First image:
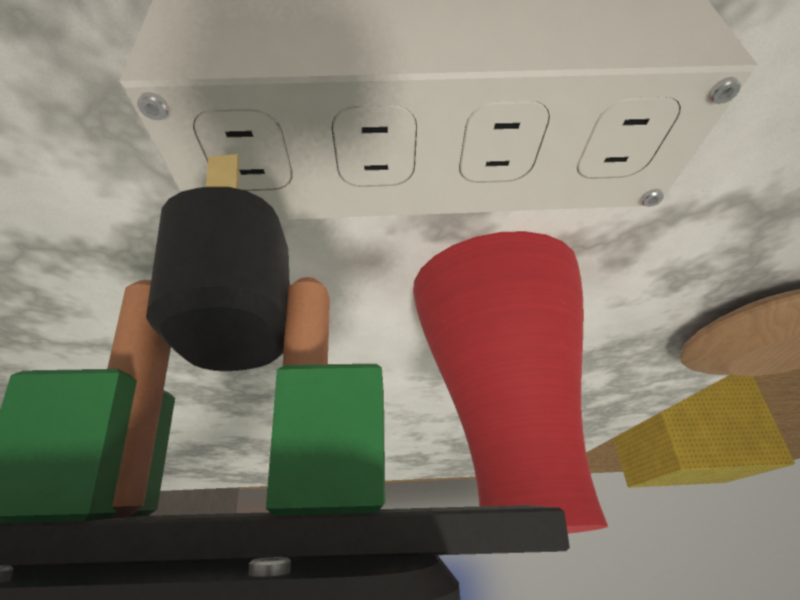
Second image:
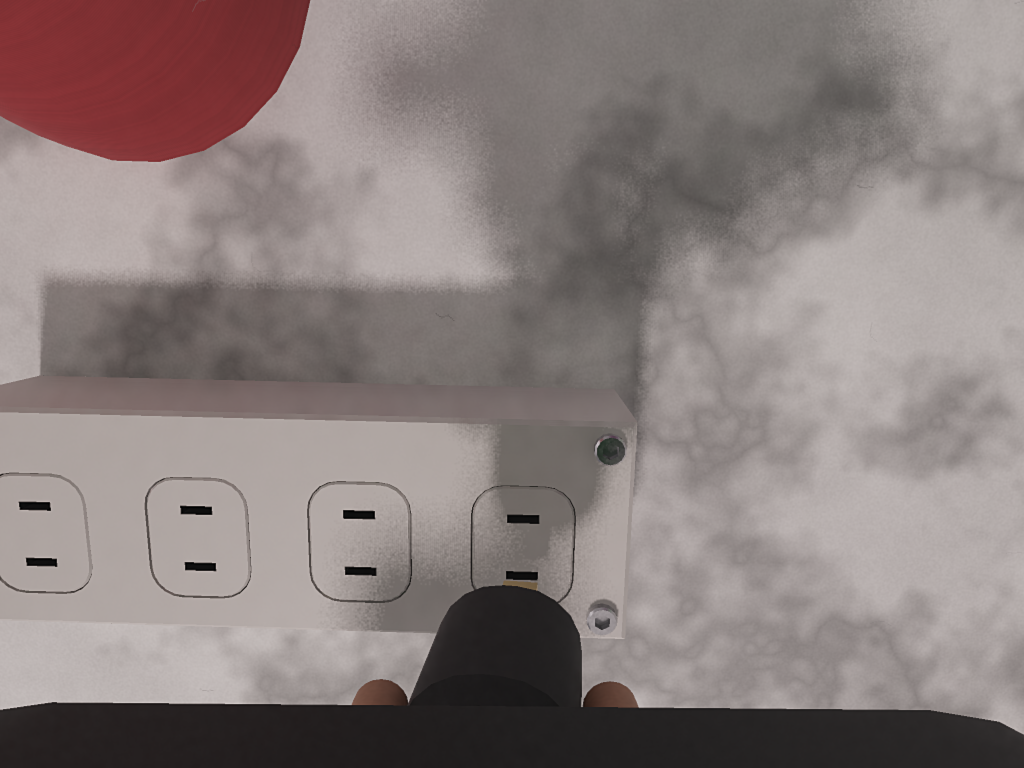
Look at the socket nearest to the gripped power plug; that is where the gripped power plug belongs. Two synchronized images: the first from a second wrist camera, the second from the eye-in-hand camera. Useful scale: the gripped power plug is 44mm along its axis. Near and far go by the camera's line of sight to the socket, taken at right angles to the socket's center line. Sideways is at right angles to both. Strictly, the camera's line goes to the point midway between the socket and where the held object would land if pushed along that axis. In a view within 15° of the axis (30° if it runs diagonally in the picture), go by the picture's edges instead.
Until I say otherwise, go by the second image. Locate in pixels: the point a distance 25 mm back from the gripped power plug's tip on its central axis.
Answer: (503, 703)
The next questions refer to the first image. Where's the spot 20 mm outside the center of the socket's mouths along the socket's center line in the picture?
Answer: (236, 210)
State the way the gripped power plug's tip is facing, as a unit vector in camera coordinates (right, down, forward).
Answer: [-0.15, -0.85, 0.50]
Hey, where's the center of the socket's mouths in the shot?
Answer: (246, 153)
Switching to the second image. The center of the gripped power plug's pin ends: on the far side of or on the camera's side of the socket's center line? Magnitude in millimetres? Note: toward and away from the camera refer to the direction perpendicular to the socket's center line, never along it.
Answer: Far side, 6.5 mm
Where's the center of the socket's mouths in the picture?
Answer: (522, 547)
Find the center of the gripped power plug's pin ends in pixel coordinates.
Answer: (520, 615)
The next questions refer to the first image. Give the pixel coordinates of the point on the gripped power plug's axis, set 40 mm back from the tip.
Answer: (226, 326)
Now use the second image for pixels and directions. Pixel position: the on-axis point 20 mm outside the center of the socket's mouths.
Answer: (522, 595)
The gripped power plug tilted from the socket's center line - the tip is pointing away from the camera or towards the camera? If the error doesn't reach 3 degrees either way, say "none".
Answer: none
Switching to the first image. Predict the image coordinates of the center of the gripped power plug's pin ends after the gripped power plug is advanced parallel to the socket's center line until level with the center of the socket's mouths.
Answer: (240, 133)
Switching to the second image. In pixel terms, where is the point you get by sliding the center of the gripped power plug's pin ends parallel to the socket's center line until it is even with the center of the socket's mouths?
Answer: (520, 576)
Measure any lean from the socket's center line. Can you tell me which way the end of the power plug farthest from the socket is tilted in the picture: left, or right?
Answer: Left
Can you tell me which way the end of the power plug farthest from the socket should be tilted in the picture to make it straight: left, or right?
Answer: Right
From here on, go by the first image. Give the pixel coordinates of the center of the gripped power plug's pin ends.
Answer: (232, 177)
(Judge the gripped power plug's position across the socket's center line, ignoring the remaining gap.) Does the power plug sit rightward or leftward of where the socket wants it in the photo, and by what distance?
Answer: Leftward, 2.2 mm
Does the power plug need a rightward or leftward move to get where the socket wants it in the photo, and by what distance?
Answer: Rightward, 2.2 mm
